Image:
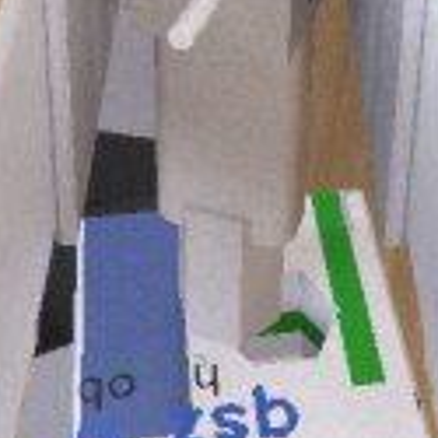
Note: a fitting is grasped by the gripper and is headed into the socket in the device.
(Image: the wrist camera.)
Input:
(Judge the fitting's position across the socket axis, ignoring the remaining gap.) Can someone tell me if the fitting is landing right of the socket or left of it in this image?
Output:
It's landing left of it.
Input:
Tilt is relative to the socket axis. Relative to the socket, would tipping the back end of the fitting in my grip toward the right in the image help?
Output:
No
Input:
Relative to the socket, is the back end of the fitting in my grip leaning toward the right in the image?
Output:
Yes
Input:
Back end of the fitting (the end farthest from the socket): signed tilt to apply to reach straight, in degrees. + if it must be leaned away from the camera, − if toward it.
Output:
-2°
